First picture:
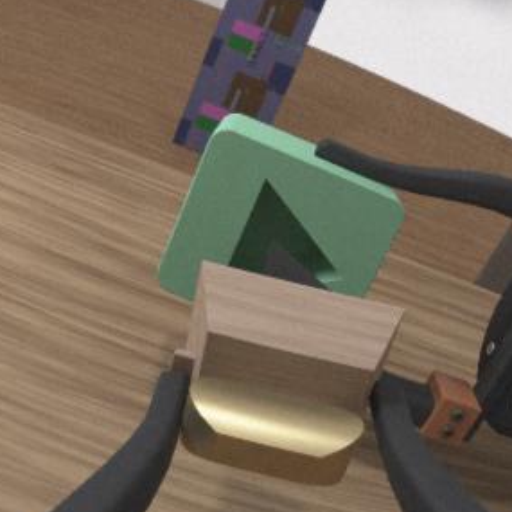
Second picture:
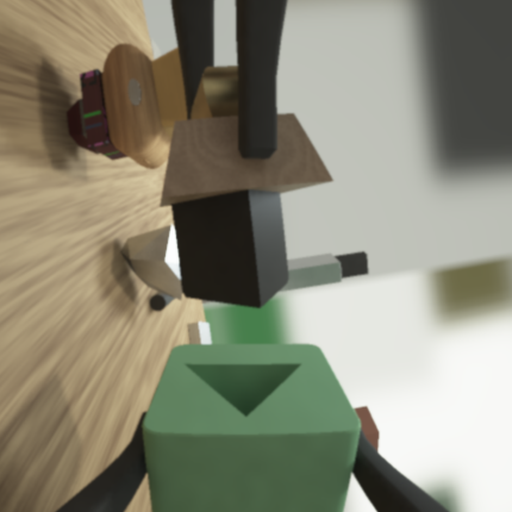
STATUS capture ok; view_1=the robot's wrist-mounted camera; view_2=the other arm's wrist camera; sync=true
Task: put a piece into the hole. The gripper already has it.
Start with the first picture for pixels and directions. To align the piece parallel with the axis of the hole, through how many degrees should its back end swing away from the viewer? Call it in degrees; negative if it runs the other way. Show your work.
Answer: If it were straight, the piece would be seen about 25° from end-on
It's seen about 29° from end-on
Its back end leans 29 - 25 = 4° away from the viewer, so its tip points toward the viewer
Final answer: -4
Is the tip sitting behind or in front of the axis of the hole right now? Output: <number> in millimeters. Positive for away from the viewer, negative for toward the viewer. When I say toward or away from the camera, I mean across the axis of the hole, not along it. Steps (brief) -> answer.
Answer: The first picture: tip at (294, 300), hole at (275, 251)
The second picture: tip at (244, 295), hole at (244, 379)
Let g be the gap along the axis, d the offset away from the first picture's camera, and s the offset to the right in the first picture
s ≈ 5.8 mm
In the first picture it looks 12.3 mm out along the axis: 0.35 g + 0.94 d - 0.04 s = 12.3
In the second picture it looks 22.6 mm out along the axis: 0.9 g - 0.17 d - 0.39 s = 22.6
Solving: g = 28.2 mm, d = 2.8 mm
Final answer: 2.8
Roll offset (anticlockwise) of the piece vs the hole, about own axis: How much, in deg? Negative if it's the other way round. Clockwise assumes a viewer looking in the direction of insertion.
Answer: 11
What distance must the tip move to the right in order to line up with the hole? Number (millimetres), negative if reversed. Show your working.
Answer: Tip at (294, 300), hole at (275, 251)
Gap along the axis ≈ 28.1 mm
Pushed straight in, it lands at (293, 261)
Its miss has a component of 19.1 px to the right
Scale that way ≈ 3.28 px/mm
Offset = 19.1 / 3.28 = 5.8 mm
Final answer: -5.8
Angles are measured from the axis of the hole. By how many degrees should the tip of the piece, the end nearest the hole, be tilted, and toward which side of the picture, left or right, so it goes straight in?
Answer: 5° to the left
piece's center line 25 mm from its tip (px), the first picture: (284, 353)
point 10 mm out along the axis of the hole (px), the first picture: (274, 263)
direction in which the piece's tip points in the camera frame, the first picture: [0.21, -0.32, 0.93]
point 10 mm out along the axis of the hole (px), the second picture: (244, 349)
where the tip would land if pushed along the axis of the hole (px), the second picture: (243, 388)
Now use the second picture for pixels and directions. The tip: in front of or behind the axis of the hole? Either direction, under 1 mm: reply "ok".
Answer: in front
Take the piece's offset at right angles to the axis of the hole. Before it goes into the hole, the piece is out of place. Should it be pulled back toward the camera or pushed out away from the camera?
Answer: Pushed out
